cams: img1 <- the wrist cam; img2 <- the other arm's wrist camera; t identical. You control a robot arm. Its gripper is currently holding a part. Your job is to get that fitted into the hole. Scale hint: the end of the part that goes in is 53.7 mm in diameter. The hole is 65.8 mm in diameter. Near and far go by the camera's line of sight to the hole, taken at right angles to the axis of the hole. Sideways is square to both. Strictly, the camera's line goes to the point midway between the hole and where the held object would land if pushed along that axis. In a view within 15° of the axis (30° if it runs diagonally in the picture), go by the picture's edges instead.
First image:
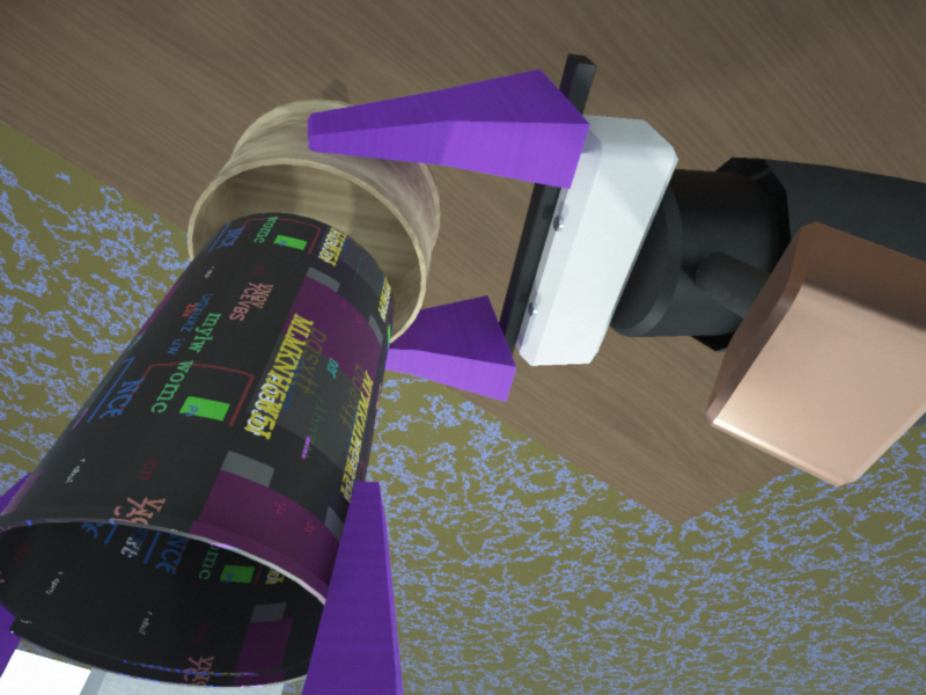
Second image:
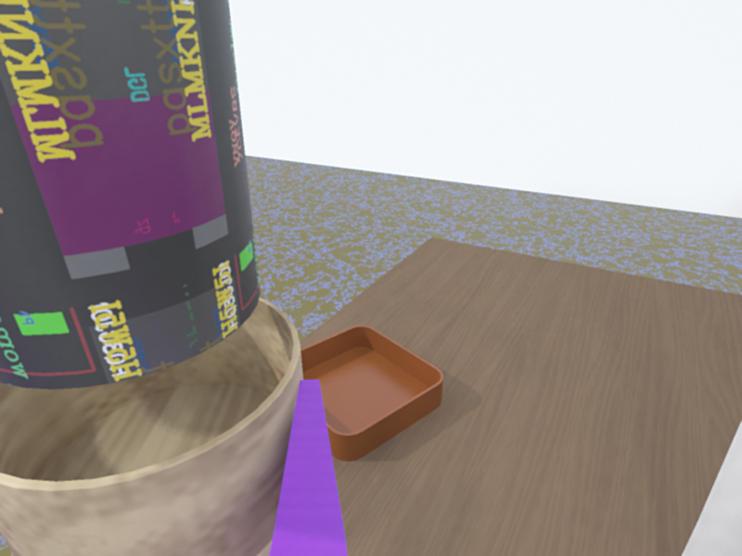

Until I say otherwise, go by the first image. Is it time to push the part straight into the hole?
Yes. It's lined up and straight, so push it straight in.
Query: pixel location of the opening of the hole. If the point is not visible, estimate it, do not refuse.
(308, 272)
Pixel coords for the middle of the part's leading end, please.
(296, 301)
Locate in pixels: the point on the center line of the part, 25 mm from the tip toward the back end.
(270, 362)
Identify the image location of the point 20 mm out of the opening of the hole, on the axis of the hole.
(291, 314)
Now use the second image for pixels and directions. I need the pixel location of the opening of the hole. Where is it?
(144, 358)
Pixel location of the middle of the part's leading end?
(129, 304)
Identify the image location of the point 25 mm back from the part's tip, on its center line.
(96, 187)
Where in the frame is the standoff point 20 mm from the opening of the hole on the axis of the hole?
(122, 278)
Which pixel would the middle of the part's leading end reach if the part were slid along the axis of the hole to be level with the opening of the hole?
(144, 358)
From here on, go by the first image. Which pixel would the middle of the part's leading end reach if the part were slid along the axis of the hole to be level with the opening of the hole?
(308, 272)
